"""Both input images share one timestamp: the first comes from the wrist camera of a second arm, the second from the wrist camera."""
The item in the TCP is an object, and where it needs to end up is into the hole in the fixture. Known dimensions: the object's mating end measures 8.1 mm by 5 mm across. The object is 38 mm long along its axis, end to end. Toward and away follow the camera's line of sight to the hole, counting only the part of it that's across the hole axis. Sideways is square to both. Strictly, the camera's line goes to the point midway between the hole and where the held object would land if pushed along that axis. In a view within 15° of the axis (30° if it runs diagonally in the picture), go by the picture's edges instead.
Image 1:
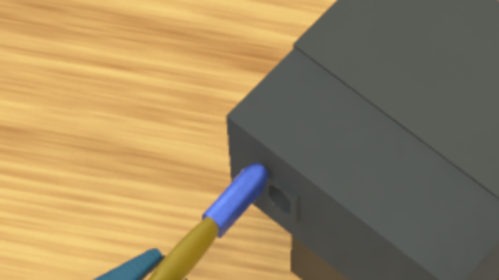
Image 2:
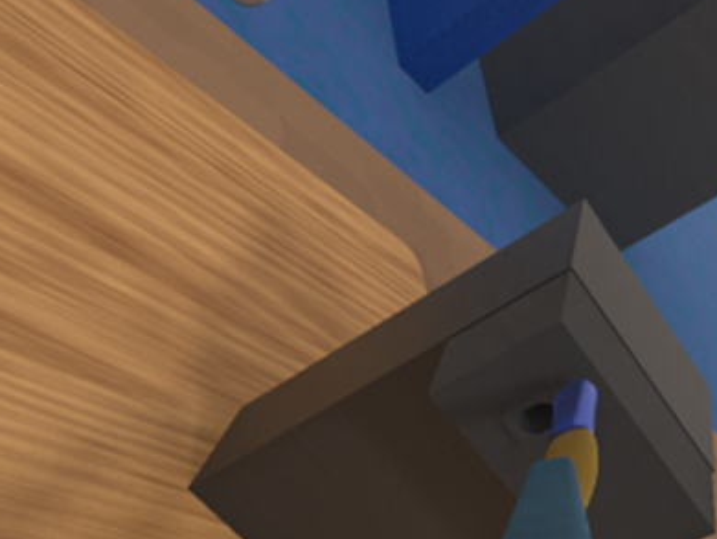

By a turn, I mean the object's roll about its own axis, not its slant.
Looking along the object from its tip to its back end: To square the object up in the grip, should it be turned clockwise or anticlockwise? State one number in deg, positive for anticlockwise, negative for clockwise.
+19
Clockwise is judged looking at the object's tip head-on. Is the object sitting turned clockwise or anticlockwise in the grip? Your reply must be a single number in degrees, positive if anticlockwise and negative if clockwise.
-19
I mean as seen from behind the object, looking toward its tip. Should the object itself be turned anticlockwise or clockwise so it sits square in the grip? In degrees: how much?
19 degrees clockwise
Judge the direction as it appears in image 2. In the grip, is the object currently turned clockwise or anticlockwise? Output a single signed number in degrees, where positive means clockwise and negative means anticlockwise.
-19
